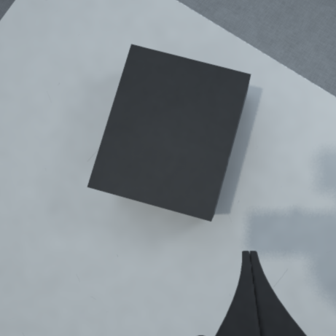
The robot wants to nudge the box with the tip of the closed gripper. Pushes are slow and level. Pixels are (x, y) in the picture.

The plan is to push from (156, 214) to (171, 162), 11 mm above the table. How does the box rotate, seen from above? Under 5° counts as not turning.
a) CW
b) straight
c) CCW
b
